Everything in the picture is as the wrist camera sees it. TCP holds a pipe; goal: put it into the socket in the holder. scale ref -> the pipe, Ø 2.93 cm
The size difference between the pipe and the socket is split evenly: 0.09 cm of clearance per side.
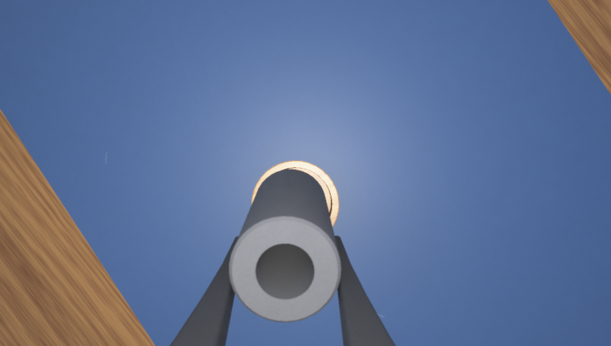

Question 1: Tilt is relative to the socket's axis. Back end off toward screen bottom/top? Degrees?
Toward screen bottom, 10°
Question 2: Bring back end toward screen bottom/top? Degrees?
Toward screen top, 10°
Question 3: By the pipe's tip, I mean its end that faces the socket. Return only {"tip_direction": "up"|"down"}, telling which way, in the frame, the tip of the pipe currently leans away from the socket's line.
{"tip_direction": "up"}
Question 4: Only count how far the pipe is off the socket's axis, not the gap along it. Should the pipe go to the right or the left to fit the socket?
It should go to the right.
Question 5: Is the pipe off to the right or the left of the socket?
It's off to the left.
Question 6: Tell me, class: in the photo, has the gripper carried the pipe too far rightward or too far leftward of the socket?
It has carried it too far leftward.
